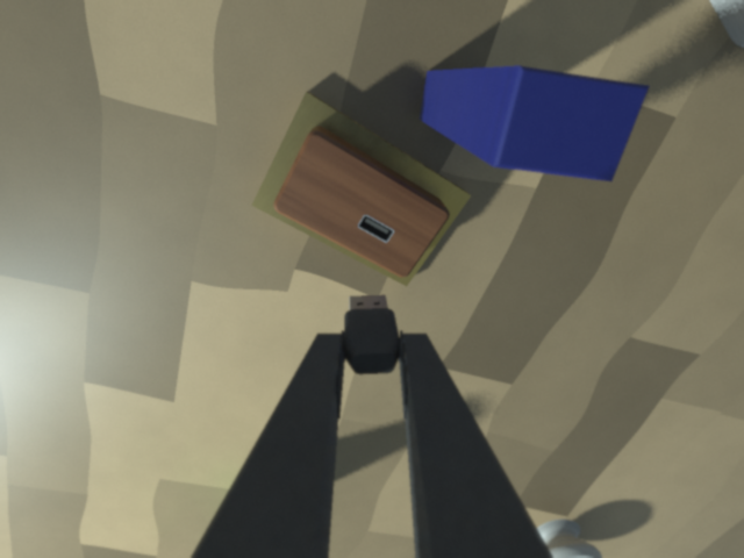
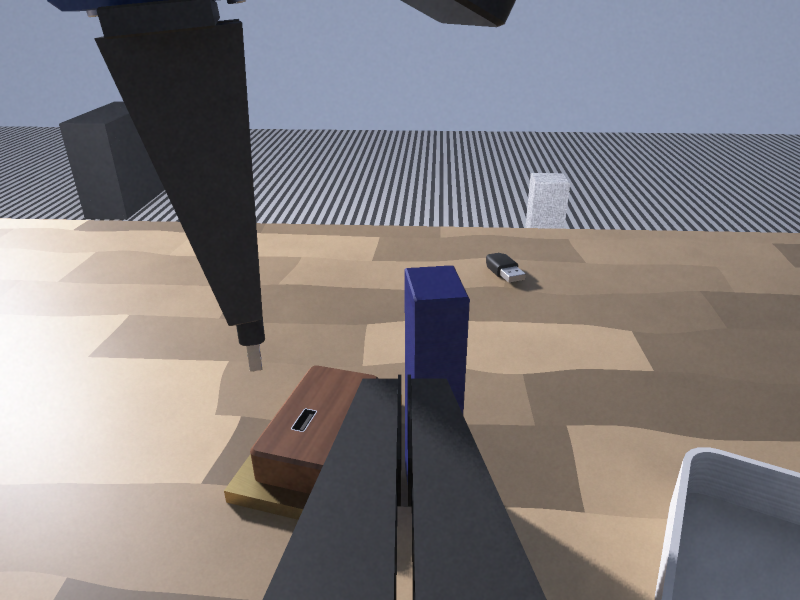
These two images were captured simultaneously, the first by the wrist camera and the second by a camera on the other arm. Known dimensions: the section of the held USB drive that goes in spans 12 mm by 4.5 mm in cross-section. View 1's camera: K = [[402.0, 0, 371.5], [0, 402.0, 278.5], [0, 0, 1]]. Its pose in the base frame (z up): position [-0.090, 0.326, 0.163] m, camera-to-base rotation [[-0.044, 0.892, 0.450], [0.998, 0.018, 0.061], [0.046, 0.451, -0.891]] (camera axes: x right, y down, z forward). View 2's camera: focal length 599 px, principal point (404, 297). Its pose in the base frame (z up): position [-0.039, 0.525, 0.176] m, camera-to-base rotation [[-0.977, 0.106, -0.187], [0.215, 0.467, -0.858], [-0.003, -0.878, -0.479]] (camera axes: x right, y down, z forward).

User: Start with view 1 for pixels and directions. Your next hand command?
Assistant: Roll the held USB drive 31 degrees clockwise, as seen from its rear end. Move the held USB drive 0.0057 m right and 0.0147 m to the near side. Then guide it straight in.
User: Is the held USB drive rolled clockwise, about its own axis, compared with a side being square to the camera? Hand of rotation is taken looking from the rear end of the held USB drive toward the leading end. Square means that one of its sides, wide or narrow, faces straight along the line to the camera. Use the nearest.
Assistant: yes
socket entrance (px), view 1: (376, 228)
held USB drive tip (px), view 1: (367, 300)
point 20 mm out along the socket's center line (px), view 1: (379, 249)
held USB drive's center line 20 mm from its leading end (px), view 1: (371, 335)
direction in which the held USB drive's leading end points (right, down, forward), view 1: [-0.06, -0.45, 0.89]
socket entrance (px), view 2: (304, 419)
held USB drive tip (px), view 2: (255, 362)
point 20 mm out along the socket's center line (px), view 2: (299, 378)
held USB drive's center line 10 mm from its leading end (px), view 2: (252, 339)
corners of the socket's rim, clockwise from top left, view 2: (304, 408), (316, 411), (303, 431), (291, 429)
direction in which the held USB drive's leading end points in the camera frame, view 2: [0.00, 0.87, 0.49]
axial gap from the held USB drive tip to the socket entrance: 0.0275 m
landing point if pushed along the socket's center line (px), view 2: (264, 419)
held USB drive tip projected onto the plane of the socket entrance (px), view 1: (365, 265)
